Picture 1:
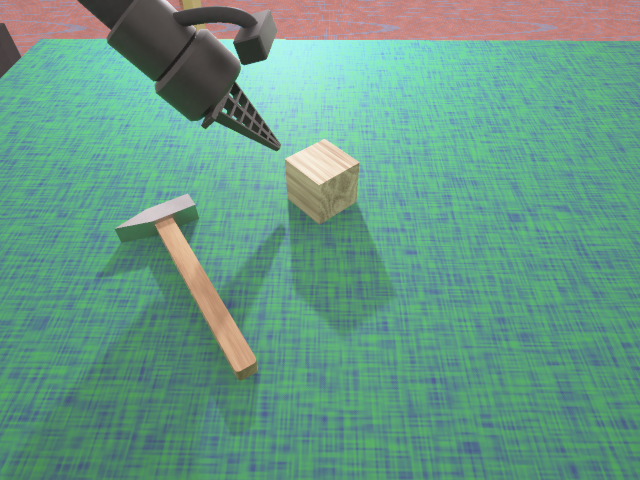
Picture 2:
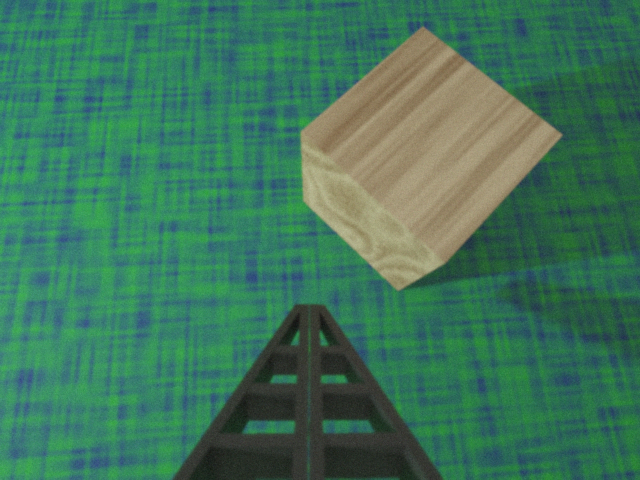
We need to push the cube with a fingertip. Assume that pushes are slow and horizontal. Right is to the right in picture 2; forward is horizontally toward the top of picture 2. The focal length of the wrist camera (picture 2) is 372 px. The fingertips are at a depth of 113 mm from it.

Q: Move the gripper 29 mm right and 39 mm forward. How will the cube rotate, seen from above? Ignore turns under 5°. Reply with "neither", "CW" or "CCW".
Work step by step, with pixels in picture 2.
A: The push goes from (309, 312) to (397, 193).
In picture 2, it goes mostly up.
The center of mass is at (408, 174). Projected to the push's height, it's at (420, 154).
The push's line passes through the center of mass.
Pushing up, through the center of mass, slides it with almost no turn.
Answer: neither
